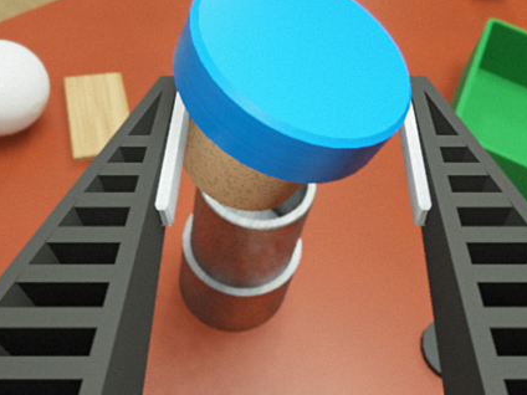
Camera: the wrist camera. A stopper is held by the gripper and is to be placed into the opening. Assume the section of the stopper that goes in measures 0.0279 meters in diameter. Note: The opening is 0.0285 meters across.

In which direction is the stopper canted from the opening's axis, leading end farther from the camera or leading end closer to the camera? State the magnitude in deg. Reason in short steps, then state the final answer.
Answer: If it were straight, the stopper would be seen about 41° from end-on
It's seen about 40° from end-on
Its upper end leans 41 - 40 = 1° closer to the camera, so its leading end points farther from the camera
Final answer: 1° farther
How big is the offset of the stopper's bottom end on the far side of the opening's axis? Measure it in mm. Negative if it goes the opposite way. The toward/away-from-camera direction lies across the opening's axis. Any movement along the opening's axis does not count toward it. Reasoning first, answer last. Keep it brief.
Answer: Leading end at [242, 153], opening at [258, 176]
Gap along the axis ≈ 36.4 mm
Pushed straight in, it lands at [222, 250]
Its miss has a component of 79.4 px closer to the camera
Scale that way ≈ 3.24 px/mm
Offset = 79.4 / 3.24 = 24.5 mm
Final answer: -24.5
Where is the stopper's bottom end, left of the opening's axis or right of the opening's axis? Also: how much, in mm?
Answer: 4.7 mm left
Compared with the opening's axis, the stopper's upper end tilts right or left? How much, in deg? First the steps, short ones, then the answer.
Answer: Leading end at [242, 153]
30 mm back along its center line: [305, 51]
If it were straight, that would be at [265, 35]
The difference has a component of 42.2 px right
At about 6.14 px/mm, that's 42.2 / 6.14 = 6.9 mm
Its upper end leans asin(6.9 / 30) = 13° that way, so its leading end points left
Final answer: 13° right
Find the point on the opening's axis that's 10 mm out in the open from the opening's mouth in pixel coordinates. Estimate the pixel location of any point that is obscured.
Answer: [263, 153]
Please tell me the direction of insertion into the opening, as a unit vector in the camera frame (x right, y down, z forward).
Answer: [-0.19, 0.71, 0.68]
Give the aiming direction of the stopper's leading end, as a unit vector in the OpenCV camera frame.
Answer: [-0.40, 0.62, 0.67]
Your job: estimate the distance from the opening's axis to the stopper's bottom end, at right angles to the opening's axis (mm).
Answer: 25.0
